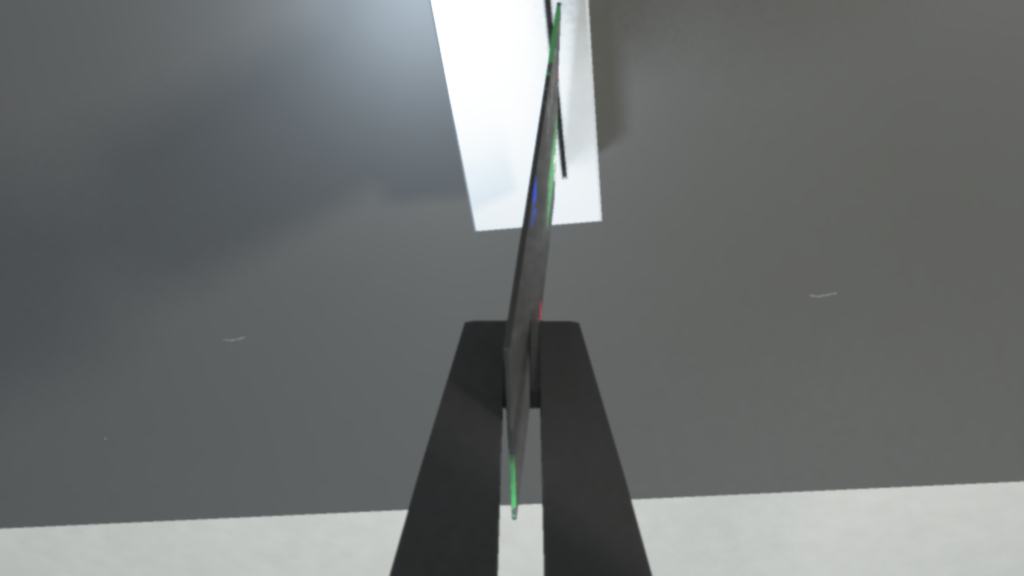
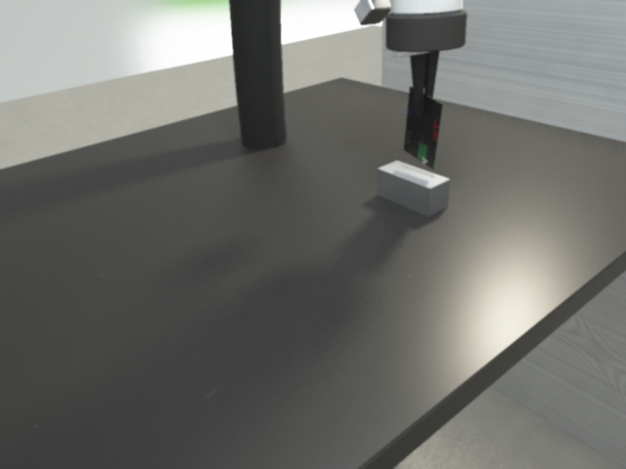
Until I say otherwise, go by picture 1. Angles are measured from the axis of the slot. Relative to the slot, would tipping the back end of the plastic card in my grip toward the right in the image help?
Yes
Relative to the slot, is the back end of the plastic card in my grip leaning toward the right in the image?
No
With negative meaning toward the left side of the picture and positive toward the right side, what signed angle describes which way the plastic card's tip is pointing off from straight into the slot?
+5°
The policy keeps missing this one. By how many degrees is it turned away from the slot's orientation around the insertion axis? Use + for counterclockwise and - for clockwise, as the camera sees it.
-7°
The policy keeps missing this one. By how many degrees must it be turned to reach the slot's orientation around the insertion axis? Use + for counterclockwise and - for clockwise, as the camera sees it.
7°
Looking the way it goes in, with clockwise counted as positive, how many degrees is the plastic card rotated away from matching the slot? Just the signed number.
+7
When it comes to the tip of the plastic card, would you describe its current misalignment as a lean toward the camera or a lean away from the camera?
Toward
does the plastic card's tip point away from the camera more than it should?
no
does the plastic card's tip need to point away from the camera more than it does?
yes
